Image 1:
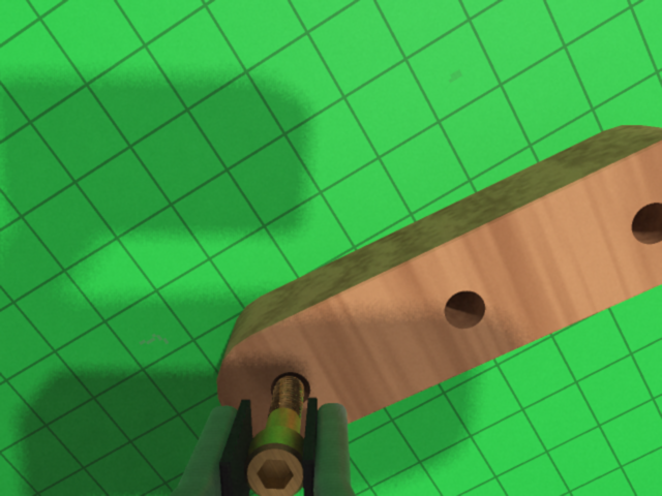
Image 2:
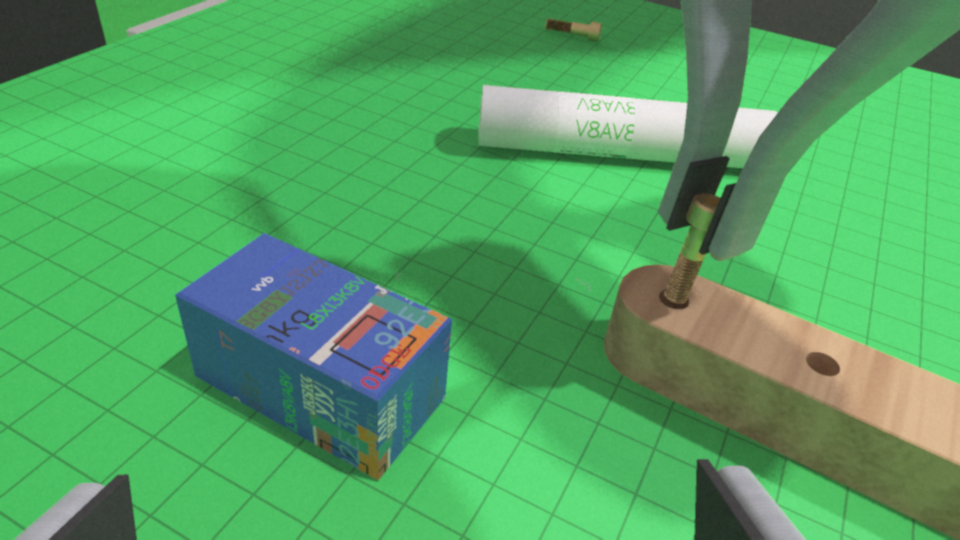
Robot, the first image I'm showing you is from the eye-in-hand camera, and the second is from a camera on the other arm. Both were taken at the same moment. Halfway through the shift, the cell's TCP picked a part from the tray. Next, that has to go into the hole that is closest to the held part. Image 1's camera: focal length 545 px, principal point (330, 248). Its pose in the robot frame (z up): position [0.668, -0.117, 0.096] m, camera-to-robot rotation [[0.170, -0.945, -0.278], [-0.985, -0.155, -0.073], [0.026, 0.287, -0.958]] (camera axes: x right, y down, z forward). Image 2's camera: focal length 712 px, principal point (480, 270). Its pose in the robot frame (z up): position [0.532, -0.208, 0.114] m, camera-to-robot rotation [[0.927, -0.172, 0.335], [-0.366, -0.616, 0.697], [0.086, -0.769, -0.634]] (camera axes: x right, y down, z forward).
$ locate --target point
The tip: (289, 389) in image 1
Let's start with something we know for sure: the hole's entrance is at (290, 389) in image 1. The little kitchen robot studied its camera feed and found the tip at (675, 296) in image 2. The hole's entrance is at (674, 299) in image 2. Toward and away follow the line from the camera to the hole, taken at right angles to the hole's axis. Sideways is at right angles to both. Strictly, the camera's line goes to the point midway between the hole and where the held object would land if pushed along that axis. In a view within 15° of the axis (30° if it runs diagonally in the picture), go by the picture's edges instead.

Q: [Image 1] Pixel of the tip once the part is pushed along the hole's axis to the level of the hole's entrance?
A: (289, 388)
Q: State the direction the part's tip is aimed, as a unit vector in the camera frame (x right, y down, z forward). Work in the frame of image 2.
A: [-0.16, 0.81, 0.57]
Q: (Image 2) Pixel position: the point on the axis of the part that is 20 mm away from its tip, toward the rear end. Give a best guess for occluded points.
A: (707, 216)
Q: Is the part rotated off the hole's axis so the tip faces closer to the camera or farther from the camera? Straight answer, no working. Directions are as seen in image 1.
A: farther
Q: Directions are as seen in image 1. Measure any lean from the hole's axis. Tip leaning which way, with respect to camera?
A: Away from the camera.
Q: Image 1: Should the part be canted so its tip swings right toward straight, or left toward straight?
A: Left
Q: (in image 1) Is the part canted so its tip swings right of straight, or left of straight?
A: Right
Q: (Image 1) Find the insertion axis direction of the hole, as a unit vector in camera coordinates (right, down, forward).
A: [-0.03, -0.29, 0.96]
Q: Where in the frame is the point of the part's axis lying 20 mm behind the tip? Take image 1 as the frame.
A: (277, 458)
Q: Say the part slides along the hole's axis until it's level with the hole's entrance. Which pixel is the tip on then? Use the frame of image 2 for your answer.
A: (674, 298)
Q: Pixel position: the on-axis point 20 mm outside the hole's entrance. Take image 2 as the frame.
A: (700, 222)
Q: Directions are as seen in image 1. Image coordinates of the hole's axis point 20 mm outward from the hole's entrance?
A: (283, 473)
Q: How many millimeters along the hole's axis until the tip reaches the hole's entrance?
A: 0.4 mm
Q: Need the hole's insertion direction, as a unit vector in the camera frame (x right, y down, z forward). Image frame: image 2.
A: [-0.09, 0.77, 0.63]
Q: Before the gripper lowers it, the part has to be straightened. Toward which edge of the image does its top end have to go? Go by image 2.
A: Left
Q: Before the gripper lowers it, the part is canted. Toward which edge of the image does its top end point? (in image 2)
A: Right
